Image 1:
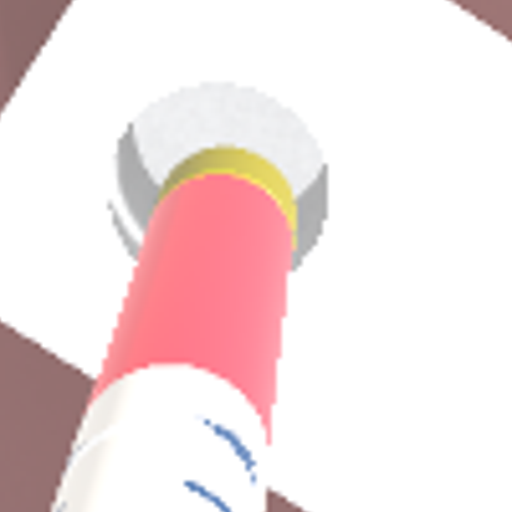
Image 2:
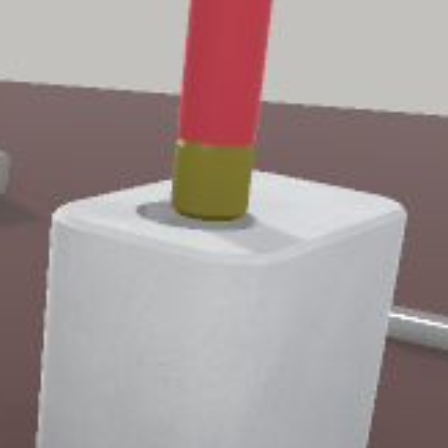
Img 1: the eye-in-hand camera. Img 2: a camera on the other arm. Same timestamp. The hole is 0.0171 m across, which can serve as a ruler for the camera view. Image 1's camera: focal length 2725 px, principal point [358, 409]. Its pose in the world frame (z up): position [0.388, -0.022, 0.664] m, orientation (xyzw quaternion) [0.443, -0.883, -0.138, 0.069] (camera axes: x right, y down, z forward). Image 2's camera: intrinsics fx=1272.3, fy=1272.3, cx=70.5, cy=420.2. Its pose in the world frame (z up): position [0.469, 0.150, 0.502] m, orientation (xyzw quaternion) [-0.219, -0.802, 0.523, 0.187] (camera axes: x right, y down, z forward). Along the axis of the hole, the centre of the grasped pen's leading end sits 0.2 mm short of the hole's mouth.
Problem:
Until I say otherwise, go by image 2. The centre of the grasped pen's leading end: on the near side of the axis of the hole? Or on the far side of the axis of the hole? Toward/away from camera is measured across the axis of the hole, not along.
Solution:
far side

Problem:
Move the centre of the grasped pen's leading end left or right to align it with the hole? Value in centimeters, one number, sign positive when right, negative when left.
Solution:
-0.2

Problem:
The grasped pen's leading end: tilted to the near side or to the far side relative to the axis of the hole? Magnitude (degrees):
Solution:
0°

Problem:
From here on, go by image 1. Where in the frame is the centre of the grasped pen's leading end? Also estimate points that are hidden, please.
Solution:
[226, 212]

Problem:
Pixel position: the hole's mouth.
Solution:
[218, 191]

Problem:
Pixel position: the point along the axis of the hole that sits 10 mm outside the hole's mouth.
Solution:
[211, 223]

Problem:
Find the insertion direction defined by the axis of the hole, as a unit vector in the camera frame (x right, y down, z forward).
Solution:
[0.00, -0.31, 0.95]

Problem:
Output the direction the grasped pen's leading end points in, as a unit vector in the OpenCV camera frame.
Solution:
[0.01, -0.30, 0.95]

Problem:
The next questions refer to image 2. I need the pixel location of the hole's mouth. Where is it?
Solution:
[196, 215]

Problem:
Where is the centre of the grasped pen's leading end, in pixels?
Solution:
[208, 213]

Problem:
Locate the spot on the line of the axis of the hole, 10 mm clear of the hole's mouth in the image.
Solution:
[204, 142]

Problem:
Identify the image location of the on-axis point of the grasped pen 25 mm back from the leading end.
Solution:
[228, 27]

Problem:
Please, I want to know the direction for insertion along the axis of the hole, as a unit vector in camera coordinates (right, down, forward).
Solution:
[-0.07, 0.92, 0.38]

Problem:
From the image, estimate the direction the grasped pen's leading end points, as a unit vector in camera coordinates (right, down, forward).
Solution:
[-0.07, 0.92, 0.39]

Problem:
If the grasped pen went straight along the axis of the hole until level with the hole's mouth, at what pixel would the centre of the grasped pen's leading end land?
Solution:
[207, 215]

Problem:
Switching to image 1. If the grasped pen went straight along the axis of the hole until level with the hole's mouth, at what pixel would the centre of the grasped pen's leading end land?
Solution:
[227, 212]
